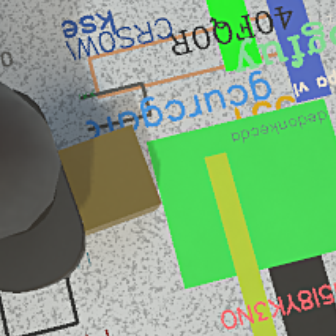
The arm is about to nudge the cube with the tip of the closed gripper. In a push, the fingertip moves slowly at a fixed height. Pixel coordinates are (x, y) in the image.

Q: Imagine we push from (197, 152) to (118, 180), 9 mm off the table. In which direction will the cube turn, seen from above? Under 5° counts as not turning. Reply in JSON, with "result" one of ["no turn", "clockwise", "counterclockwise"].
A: {"result": "no turn"}
